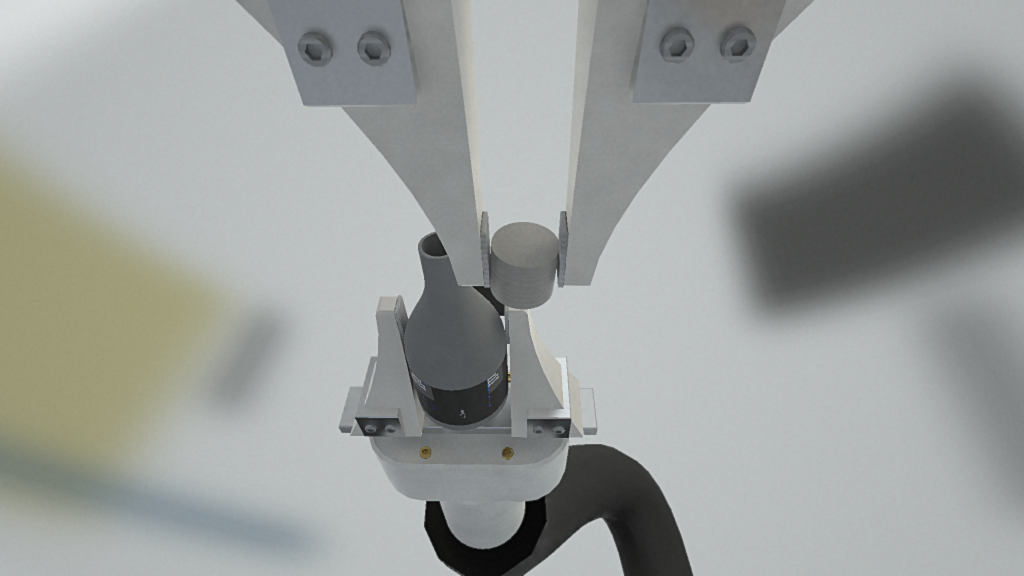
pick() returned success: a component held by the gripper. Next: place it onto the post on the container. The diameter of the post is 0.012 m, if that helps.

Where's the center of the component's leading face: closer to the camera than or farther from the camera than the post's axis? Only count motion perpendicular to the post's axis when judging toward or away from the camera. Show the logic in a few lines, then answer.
Leading end at (521, 286), post at (439, 244)
Gap along the axis ≈ 0.9 mm
Pushed straight on, it lands at (521, 288)
Its miss has a component of 51.5 px closer to the camera
Scale that way ≈ 2.61 px/mm
Offset = 51.5 / 2.61 = 19.7 mm
=> closer

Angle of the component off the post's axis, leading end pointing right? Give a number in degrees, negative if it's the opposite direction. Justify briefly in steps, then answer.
Leading end at (521, 286)
10 mm back along its center line: (524, 257)
If it were straight, that would be at (521, 257)
The difference has a component of 2.7 px right
At about 4.21 px/mm, that's 2.7 / 4.21 = 0.6 mm
Its back end leans asin(0.6 / 10) = 3° that way, so its leading end points left
=> -3
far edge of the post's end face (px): (439, 230)
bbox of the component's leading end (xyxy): [490, 264, 552, 310]
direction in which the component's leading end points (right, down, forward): [-0.05, 0.69, 0.73]
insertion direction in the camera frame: [0.02, 0.68, 0.73]
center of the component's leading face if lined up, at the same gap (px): (438, 241)
